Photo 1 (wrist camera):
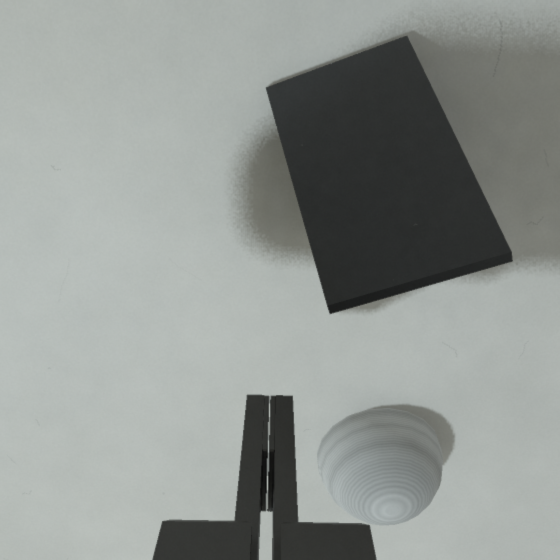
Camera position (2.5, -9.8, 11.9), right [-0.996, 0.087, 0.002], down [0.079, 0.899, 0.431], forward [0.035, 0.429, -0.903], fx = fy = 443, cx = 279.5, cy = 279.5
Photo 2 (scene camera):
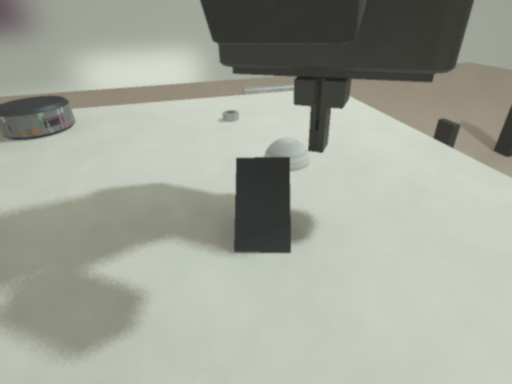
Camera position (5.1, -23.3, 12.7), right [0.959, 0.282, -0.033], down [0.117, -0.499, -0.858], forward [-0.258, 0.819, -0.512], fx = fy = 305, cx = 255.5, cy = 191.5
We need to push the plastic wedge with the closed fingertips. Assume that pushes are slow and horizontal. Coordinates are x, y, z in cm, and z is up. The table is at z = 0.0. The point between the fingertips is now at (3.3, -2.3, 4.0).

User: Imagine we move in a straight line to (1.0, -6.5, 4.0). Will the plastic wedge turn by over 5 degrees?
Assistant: Yes

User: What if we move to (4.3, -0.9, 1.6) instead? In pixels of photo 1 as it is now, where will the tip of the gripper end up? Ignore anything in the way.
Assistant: (243, 404)

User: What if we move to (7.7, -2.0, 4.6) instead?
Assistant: (79, 468)
